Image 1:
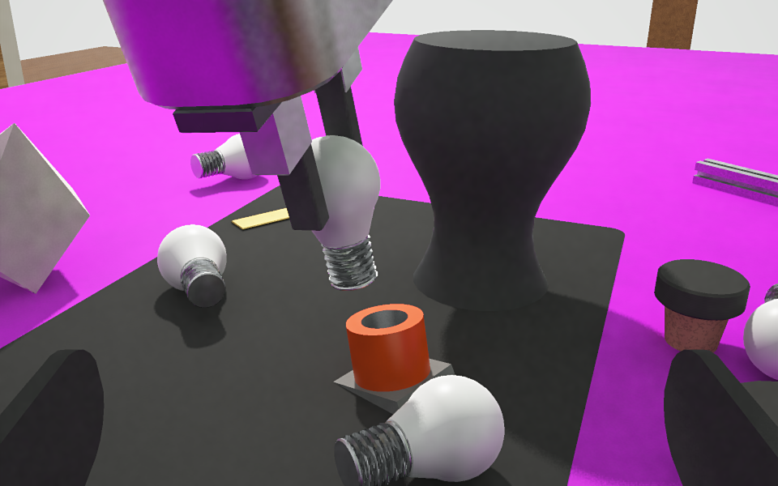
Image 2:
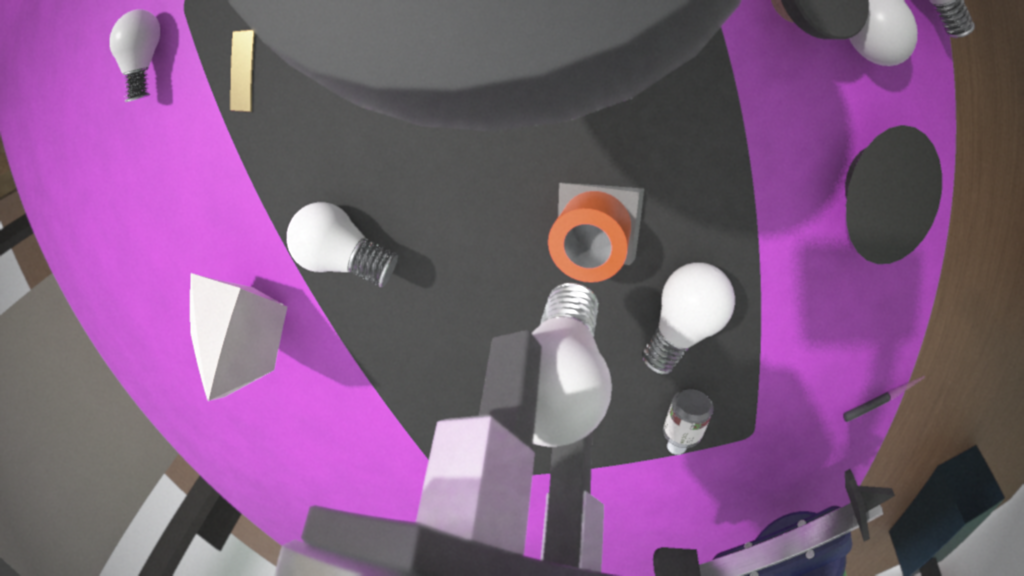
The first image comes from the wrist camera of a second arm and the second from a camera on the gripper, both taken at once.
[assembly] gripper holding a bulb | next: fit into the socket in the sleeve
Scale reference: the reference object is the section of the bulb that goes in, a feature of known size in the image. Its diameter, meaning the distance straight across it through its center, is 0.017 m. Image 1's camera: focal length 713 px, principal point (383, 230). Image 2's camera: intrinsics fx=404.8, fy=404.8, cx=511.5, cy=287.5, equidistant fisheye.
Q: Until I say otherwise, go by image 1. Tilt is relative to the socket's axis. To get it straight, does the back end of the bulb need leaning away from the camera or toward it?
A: Away from the camera
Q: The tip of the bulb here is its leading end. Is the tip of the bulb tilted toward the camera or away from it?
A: away
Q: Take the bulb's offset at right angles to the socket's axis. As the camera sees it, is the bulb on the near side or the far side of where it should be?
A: the near side
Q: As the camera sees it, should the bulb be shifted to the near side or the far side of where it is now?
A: the far side
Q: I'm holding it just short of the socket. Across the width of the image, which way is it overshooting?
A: To the left.
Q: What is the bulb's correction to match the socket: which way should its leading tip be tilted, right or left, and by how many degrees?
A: Left, 3.0 degrees
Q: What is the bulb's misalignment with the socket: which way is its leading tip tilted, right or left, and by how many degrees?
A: Right, 3.0 degrees
